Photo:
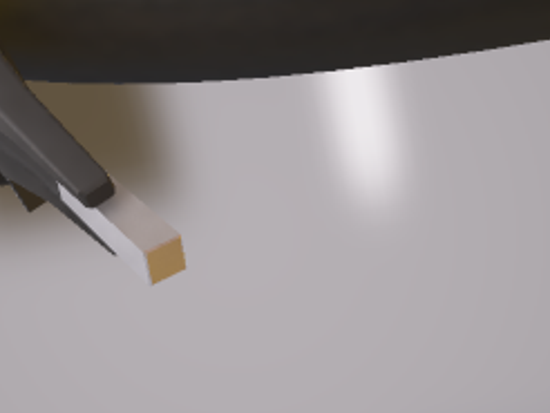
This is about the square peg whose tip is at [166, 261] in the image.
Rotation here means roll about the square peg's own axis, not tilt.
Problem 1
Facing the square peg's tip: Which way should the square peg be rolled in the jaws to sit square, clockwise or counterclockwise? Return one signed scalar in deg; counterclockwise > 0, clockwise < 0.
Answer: 14
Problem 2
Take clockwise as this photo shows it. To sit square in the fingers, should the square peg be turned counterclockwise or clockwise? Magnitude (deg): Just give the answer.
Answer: counterclockwise, 14°
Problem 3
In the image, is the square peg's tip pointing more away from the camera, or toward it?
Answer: toward
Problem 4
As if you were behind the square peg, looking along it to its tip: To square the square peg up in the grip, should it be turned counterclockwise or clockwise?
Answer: clockwise
